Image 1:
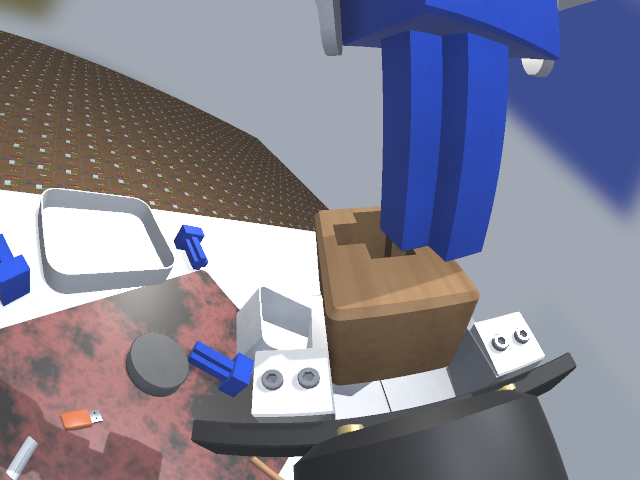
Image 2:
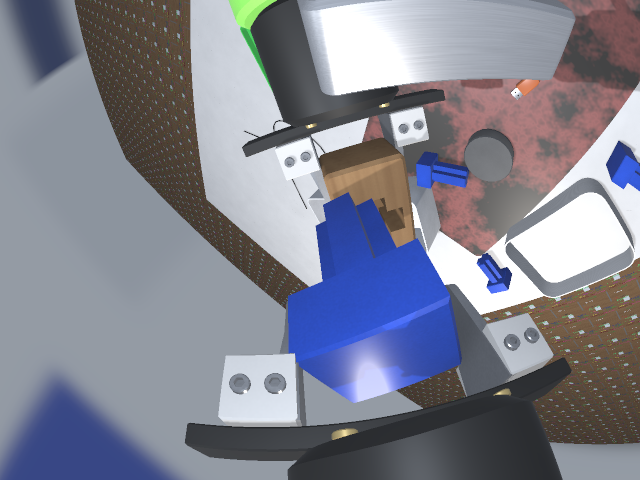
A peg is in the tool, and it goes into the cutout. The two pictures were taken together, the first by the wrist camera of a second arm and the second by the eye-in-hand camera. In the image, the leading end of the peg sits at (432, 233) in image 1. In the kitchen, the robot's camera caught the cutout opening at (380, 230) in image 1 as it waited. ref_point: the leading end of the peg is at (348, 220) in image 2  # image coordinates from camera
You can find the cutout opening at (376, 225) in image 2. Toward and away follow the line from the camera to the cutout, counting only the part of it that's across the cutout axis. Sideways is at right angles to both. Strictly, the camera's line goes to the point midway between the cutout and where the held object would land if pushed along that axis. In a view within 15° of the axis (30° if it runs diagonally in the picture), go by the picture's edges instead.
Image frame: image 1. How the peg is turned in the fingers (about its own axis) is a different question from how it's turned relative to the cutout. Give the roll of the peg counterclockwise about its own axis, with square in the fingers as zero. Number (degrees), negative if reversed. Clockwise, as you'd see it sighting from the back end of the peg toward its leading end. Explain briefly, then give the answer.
Across its leading end, its midline runs from (393, 241) to (465, 226)
Square in the fingers, that would run from (387, 230) to (474, 236)
So it's rolled about 26° counterclockwise
Answer: 26
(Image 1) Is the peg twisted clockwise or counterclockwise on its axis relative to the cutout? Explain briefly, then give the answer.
Across its leading end, its midline runs from (393, 241) to (465, 226)
Matched to the cutout, that would run from (389, 237) to (470, 230)
So it's rolled about 11° counterclockwise
Answer: Counterclockwise
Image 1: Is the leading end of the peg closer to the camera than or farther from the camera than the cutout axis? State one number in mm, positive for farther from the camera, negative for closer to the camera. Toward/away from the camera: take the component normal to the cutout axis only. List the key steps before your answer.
Image 1: leading end at (432, 233), cutout at (380, 230)
Image 2: leading end at (348, 220), cutout at (376, 225)
Let g be the gap along the axis, d the offset away from image 1's camera, and s the offset to the right in image 1
s ≈ 15.9 mm
In image 1 it looks 0.3 mm out along the axis: 0.88 g + 0.48 d - 0.05 s = 0.3
In image 2 it looks -11.2 mm across the axis (right is positive): -0.54 d - 0.84 s = -11.2
Solving: g = 3.4 mm, d = -4.0 mm
Answer: -4.0
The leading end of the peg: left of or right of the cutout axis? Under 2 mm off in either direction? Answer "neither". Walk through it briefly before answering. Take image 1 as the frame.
Leading end at (432, 233), cutout at (380, 230)
Gap along the axis ≈ 3.5 mm
Pushed straight in, it lands at (431, 243)
Its miss has a component of 51.5 px right
Scale that way ≈ 3.23 px/mm
Offset = 51.5 / 3.23 = 15.9 mm
Answer: Right
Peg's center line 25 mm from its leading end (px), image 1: (443, 148)
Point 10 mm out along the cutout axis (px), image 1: (382, 201)
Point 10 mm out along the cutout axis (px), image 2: (382, 237)
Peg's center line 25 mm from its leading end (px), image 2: (358, 254)
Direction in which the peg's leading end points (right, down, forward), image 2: [-0.08, -0.59, 0.81]
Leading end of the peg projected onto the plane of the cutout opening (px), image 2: (347, 217)
